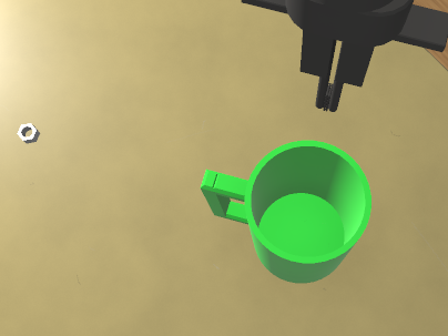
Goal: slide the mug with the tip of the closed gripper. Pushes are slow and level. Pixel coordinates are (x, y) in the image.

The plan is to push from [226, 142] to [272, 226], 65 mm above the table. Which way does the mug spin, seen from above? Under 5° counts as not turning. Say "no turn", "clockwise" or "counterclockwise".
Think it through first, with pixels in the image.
In the image, it goes mostly down.
The center of mass is at [294, 220]. Projected to the push's height, it's at [294, 213].
The push's line passes left of the center of mass.
Pushing down, left of the center of mass, turns it counterclockwise.
Answer: counterclockwise
